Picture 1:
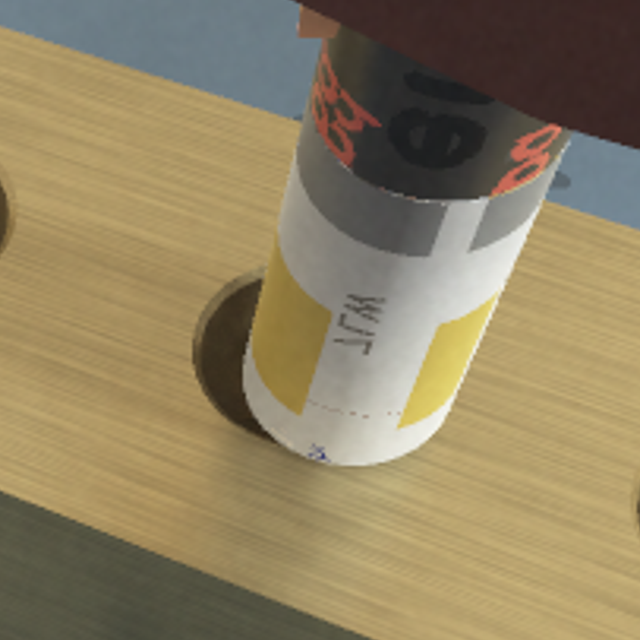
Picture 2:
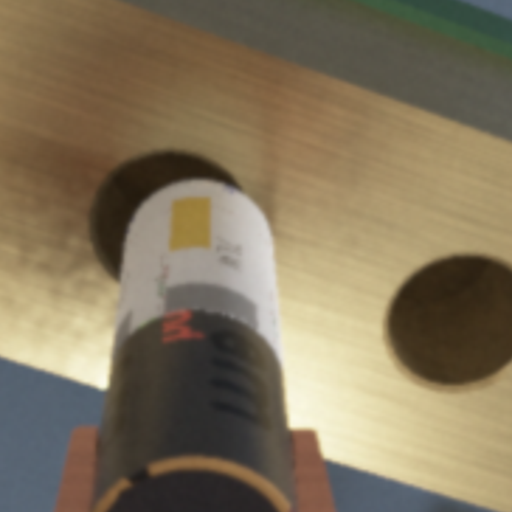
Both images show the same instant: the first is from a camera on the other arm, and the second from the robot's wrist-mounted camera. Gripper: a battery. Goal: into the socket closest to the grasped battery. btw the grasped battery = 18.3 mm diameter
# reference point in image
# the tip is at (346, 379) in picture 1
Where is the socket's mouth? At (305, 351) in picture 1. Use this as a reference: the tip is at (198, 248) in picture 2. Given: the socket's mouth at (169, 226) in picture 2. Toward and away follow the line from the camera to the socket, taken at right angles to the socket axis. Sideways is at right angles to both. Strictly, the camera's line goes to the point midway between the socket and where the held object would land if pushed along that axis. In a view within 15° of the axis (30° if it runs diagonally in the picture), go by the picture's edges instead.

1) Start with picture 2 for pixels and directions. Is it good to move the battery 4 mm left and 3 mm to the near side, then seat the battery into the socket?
Yes. It's already straight, so go ahead.
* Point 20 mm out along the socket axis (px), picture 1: (349, 213)
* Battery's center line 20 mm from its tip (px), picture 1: (393, 242)
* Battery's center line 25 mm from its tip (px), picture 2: (197, 338)
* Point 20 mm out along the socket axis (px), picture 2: (167, 294)
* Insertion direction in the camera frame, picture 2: [0.01, -0.51, 0.86]
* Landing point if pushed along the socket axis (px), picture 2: (198, 248)
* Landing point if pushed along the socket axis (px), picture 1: (346, 380)
